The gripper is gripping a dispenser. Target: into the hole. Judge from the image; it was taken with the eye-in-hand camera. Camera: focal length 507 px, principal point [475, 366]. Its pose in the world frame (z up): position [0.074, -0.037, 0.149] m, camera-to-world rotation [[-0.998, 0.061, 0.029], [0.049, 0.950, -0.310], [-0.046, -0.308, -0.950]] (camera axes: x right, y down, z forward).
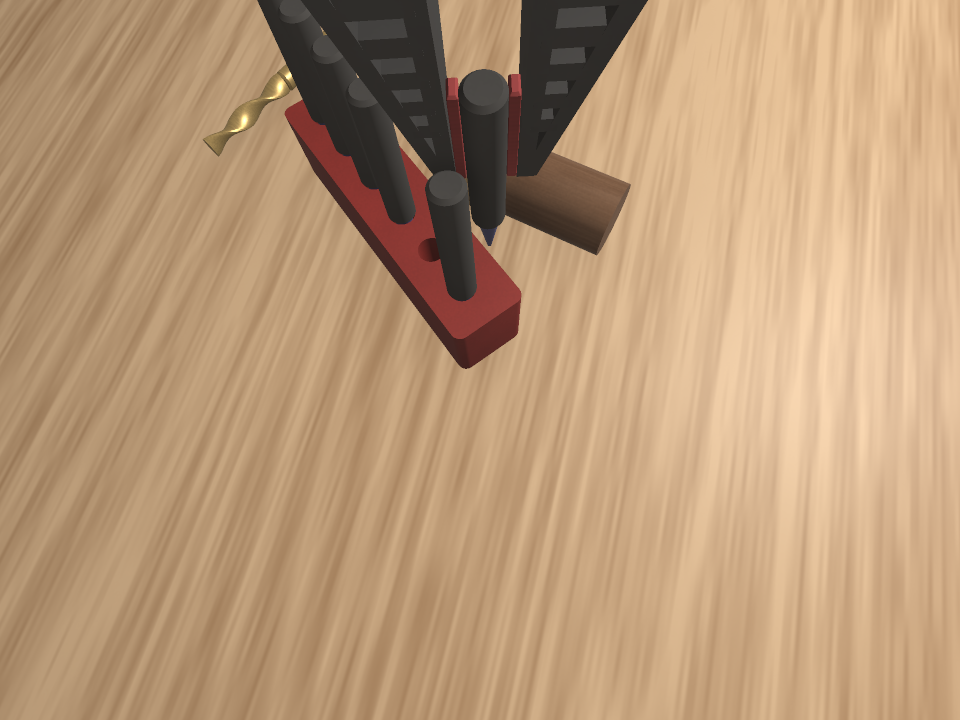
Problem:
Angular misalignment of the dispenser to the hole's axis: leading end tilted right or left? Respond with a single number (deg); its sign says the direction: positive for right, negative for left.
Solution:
1

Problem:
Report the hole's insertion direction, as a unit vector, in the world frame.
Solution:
[0.00, 0.00, -1.00]

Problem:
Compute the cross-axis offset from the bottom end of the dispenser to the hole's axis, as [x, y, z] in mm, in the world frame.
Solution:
[17.9, -0.6, 0.0]

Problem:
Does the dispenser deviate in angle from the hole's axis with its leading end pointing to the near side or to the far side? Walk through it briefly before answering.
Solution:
If it were straight, the dispenser would be seen about 32° from end-on
It's seen about 23° from end-on
Its top leans 32 - 23 = 9° to the near side, so its leading end points to the far side
Answer: Far side

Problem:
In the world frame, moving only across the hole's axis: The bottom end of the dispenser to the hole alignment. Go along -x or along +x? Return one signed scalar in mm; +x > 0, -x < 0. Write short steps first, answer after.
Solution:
Move right ≈ -17.8 mm, along [-1.00, -0.08, 0.00]
Move to the far side ≈ 2.1 mm, along [0.08, -1.00, 0.00]
x: -17.8 × -1.0 + 2.1 × 0.08 = 18.0 mm
Answer: 18.0
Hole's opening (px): [431, 249]
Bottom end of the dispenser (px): [489, 244]
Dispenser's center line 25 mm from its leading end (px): [487, 203]
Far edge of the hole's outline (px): [429, 238]
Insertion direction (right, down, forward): [0.05, 0.31, 0.95]
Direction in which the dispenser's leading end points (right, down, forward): [0.04, 0.17, 0.98]
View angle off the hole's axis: 32 degrees
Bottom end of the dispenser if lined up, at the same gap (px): [430, 246]
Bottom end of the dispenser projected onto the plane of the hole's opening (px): [489, 247]
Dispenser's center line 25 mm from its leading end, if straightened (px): [487, 191]
